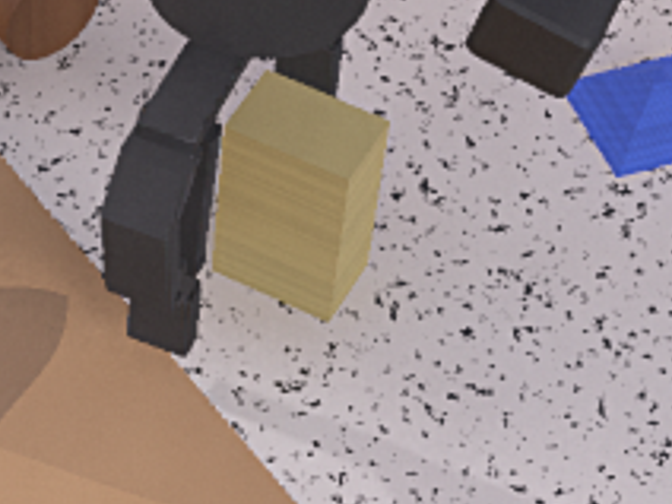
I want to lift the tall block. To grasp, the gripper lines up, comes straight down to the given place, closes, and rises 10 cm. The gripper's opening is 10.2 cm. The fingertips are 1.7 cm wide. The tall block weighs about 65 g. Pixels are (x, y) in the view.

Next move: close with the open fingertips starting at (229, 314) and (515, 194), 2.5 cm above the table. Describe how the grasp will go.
It slips out as the fingers close.
